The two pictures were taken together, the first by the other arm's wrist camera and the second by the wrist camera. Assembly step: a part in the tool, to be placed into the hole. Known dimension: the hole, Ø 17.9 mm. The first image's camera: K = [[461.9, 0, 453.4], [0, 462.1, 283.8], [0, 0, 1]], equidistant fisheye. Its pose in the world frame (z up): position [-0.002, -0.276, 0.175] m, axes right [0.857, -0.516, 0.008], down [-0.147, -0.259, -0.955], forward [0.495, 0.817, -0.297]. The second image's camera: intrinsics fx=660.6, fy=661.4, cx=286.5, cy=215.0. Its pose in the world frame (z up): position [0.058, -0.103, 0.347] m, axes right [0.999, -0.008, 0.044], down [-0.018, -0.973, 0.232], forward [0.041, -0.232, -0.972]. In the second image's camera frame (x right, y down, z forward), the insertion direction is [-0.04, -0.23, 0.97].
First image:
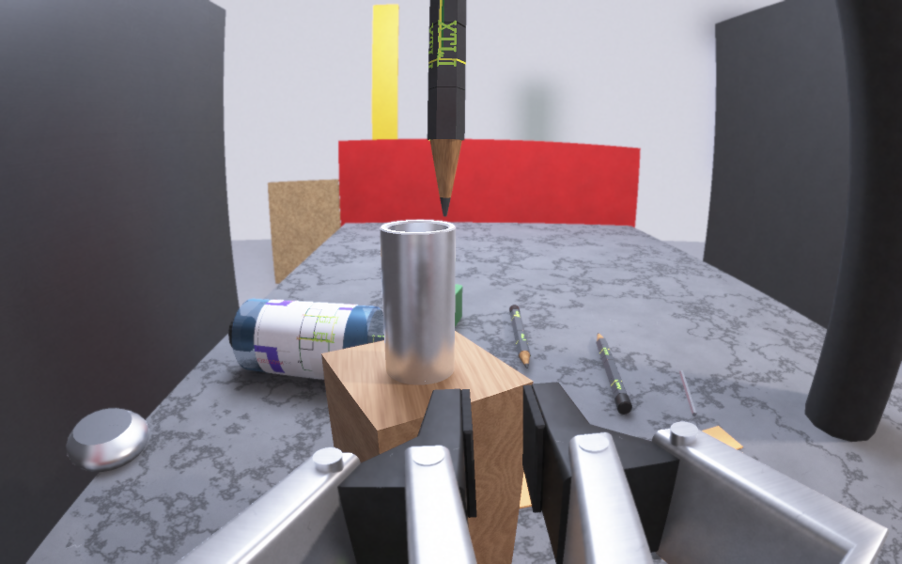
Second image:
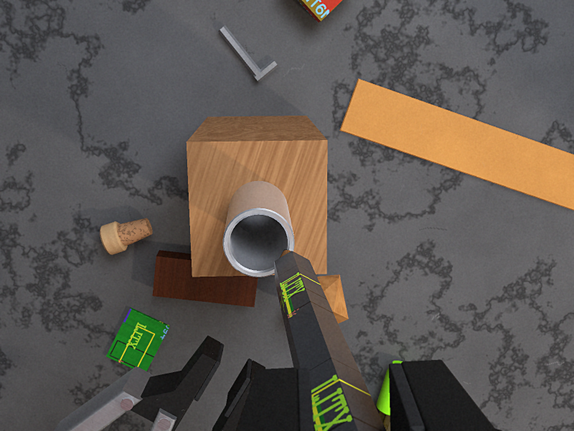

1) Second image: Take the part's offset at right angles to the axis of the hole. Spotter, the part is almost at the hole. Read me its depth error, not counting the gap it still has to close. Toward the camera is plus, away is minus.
-2.3 mm
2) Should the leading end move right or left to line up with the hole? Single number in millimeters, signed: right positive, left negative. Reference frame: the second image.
-8.0
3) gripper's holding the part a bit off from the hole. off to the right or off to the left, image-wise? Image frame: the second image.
to the right
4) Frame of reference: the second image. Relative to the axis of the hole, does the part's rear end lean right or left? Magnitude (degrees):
right, 2.2°
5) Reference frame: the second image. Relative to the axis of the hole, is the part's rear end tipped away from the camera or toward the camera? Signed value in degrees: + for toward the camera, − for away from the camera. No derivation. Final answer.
2.7
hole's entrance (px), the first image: (417, 226)
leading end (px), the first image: (445, 216)
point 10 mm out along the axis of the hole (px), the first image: (417, 191)
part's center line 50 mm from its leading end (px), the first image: (447, 49)
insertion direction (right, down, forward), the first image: [-0.01, 0.95, 0.30]
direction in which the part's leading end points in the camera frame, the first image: [-0.01, 0.97, 0.24]
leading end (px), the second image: (285, 250)
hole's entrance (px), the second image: (258, 243)
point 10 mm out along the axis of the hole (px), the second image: (258, 252)
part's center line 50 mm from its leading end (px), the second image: (302, 302)
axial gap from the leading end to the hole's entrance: 2.5 mm
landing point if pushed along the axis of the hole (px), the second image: (285, 248)
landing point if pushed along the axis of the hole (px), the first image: (445, 224)
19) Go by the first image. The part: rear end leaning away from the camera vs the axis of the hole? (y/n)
yes
